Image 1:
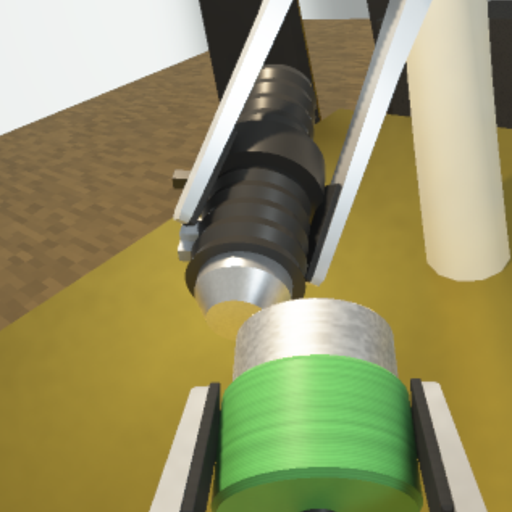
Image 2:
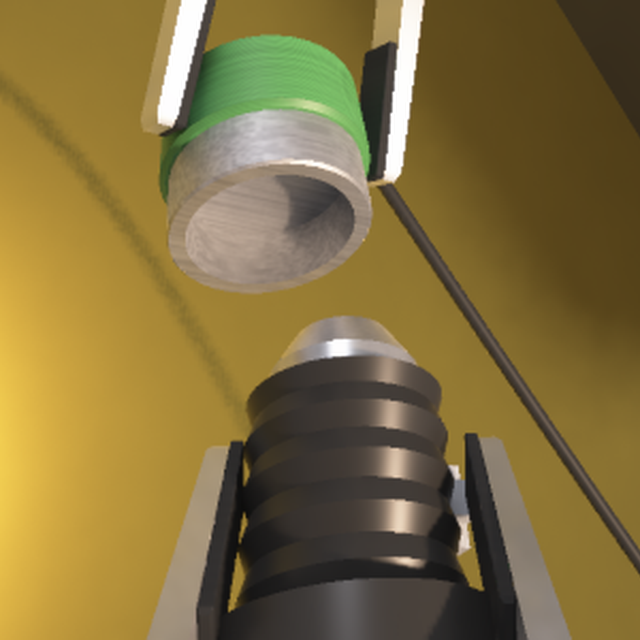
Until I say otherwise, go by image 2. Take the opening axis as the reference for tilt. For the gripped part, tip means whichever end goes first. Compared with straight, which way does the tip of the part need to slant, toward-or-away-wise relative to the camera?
Away from the camera
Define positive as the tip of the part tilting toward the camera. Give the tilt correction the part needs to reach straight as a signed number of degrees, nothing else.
-2
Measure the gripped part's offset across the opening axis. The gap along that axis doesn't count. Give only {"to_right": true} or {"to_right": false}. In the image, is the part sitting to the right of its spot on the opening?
{"to_right": true}
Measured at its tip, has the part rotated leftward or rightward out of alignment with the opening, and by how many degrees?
Rightward, 6°
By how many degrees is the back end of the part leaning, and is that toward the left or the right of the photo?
6°, toward the left.
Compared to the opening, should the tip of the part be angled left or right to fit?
Left.
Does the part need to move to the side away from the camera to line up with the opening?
No
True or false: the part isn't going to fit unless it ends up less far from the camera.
True
